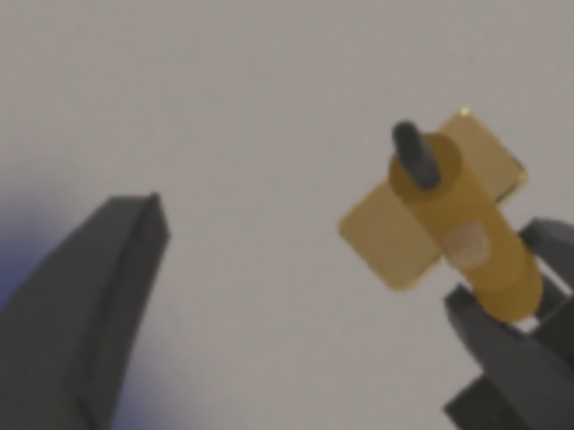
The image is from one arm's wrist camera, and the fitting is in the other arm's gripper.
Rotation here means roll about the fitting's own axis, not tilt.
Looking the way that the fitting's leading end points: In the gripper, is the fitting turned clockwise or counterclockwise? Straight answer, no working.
counterclockwise

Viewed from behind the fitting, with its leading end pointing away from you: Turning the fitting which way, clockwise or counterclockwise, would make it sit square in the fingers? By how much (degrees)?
20° clockwise

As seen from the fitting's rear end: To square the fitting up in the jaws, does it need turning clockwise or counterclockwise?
clockwise

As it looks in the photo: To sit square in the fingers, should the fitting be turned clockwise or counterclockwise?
counterclockwise
